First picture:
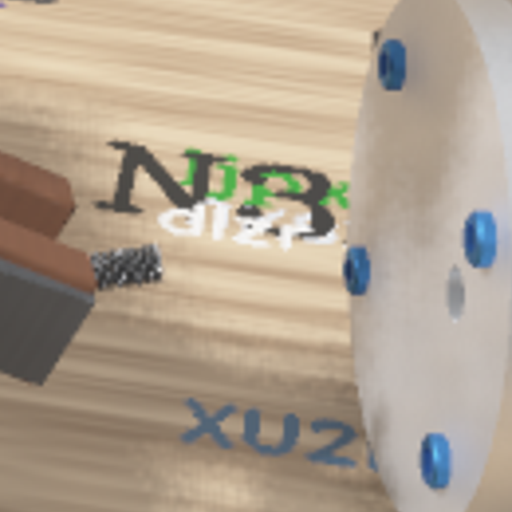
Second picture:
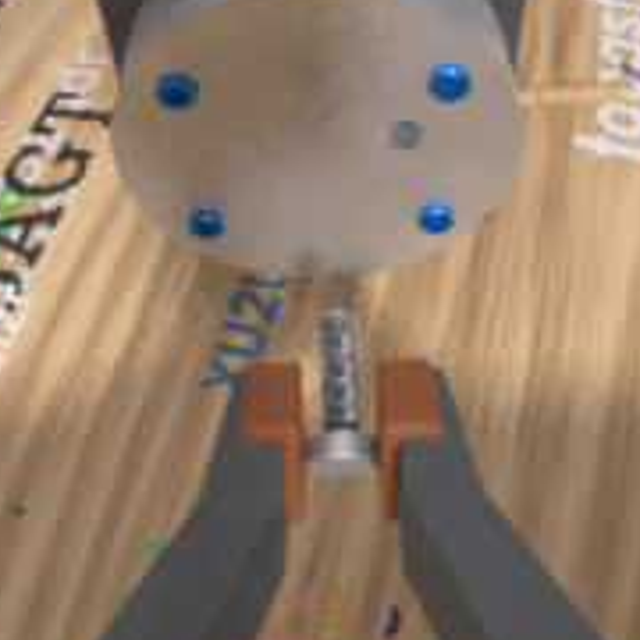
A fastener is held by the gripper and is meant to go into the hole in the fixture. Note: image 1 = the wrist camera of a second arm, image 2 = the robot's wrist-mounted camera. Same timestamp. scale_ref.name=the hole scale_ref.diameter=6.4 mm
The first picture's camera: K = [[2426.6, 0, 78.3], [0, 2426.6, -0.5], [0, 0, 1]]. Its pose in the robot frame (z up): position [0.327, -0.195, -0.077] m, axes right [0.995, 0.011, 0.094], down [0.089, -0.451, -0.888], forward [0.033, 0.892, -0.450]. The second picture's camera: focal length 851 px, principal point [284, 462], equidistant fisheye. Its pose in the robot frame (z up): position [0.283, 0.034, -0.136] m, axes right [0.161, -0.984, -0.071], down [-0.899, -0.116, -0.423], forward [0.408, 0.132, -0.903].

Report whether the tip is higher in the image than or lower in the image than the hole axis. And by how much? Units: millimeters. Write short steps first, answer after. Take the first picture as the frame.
Tip at [159, 262], hole at [455, 294]
Gap along the axis ≈ 32.3 mm
Pushed straight in, it lands at [426, 264]
Its miss has a component of 29.3 px up in the image
Scale that way ≈ 8.63 px/mm
Offset = 29.3 / 8.63 = 3.4 mm
Answer: Higher, 3.4 mm

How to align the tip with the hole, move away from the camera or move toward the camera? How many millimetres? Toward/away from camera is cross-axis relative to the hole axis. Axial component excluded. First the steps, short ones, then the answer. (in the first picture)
The first picture: tip at [159, 262], hole at [455, 294]
The second picture: tip at [337, 317], hole at [404, 136]
Let g be the gap along the axis, d the offset away from the first picture's camera, and s the offset downward in the first picture
s ≈ -3.4 mm
In the first picture it looks 34.1 mm out along the axis: 0.95 g + 0.31 d = 34.1
In the second picture it looks -11.2 mm across the axis (right is positive): -0.89 d + 0.46 s = -11.2
Solving: g = 32.4 mm, d = 10.8 mm
Answer: Toward, 10.8 mm
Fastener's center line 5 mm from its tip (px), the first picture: [117, 269]
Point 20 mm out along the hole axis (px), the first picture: [285, 293]
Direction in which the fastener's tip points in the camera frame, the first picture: [0.99, -0.14, 0.09]
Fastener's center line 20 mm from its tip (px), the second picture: [341, 460]
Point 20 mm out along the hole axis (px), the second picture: [413, 232]
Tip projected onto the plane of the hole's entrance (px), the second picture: [333, 151]
